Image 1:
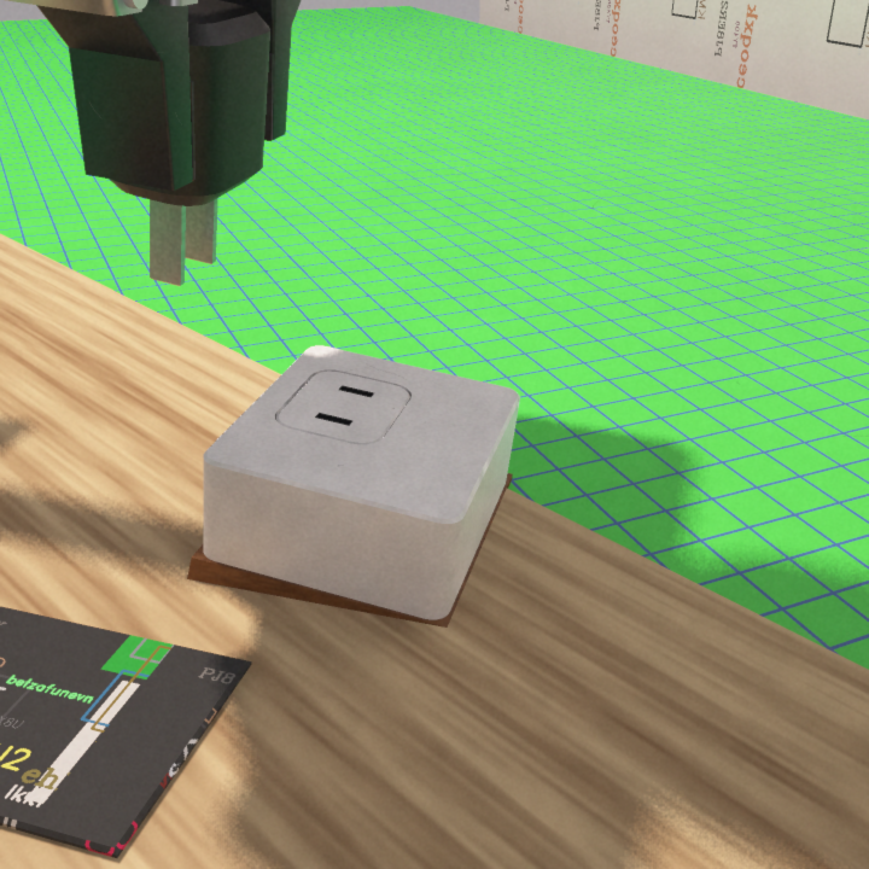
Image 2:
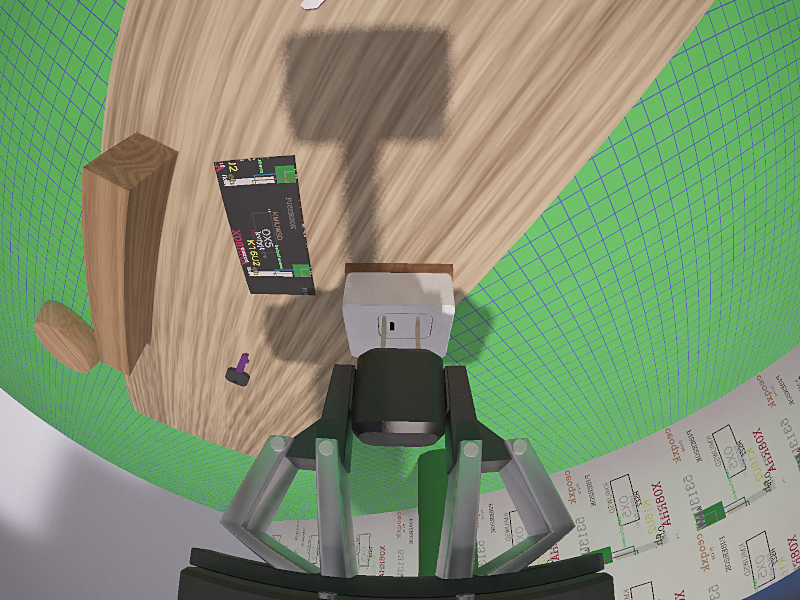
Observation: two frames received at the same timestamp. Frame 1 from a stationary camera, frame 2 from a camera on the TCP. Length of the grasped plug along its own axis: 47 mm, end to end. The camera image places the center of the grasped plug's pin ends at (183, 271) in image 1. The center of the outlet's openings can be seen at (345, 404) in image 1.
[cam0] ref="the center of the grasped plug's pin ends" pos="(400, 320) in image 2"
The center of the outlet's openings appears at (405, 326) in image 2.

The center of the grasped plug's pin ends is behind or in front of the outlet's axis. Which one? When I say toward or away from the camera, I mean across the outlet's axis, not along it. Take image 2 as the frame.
in front

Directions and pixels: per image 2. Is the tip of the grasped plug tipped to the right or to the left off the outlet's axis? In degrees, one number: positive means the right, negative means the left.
0

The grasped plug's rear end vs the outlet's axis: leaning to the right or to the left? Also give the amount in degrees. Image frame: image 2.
0 degrees

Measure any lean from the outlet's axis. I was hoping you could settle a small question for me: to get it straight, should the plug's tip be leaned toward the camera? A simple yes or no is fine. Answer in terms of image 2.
No

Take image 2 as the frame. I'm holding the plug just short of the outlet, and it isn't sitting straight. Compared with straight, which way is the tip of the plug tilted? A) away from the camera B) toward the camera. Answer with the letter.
B

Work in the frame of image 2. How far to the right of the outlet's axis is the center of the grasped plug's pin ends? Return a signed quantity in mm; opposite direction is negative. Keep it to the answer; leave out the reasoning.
-2

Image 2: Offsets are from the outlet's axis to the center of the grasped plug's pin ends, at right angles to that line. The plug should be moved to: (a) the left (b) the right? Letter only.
b
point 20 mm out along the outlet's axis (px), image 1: (352, 311)
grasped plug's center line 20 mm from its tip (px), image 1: (185, 167)
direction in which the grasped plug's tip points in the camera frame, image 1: [-0.14, 0.85, 0.51]
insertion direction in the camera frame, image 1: [-0.11, 0.86, 0.49]
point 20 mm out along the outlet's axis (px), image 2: (404, 361)
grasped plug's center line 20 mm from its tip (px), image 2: (400, 366)
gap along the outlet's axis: 22 mm
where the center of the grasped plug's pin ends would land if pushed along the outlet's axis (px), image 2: (401, 280)
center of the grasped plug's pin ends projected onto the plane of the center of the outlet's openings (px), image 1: (185, 372)

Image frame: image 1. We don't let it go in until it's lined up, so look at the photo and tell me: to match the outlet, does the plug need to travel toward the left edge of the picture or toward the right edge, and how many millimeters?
Toward the right edge, 32 mm

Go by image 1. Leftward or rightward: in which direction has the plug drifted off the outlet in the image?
Leftward

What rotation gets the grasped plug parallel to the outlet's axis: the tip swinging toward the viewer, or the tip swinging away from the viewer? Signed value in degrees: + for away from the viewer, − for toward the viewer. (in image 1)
-1
